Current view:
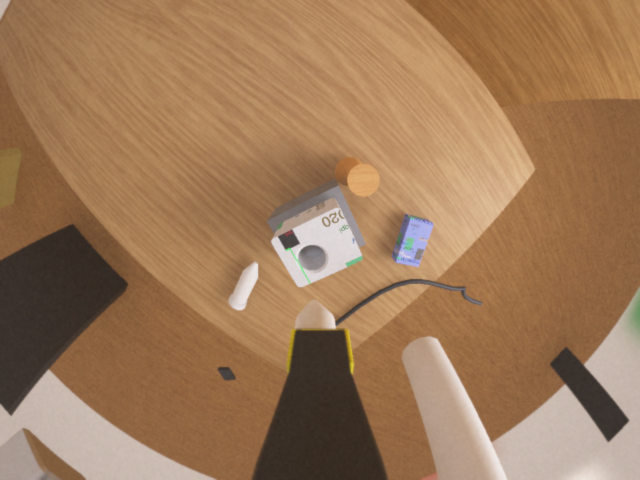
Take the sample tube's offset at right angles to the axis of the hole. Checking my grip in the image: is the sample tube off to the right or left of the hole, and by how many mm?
Right, 2.1 mm
